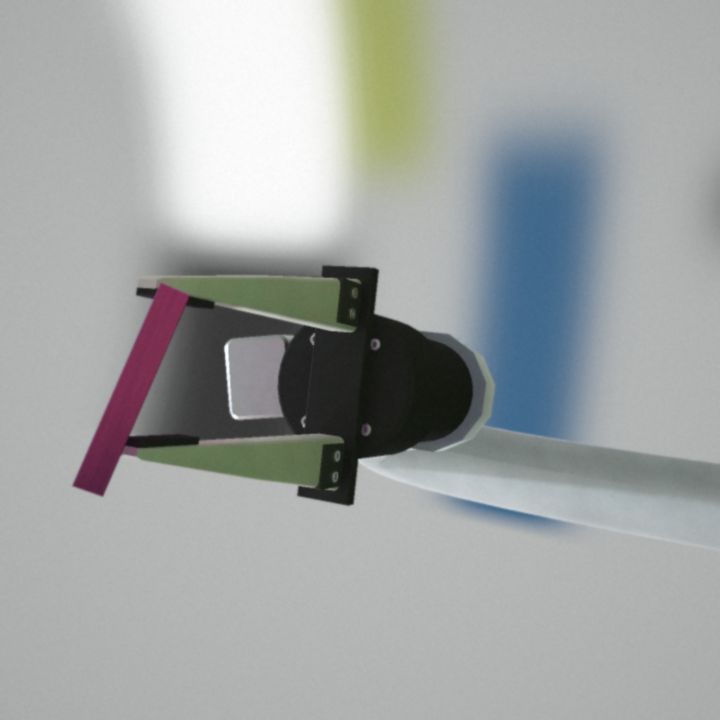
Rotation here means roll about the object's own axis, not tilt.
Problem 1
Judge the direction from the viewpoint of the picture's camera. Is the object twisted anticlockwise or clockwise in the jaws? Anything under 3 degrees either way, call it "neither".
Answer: clockwise
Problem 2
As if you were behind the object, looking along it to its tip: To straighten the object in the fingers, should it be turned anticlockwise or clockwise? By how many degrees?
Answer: clockwise, 16 degrees
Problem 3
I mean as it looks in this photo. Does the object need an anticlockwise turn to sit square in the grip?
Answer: yes
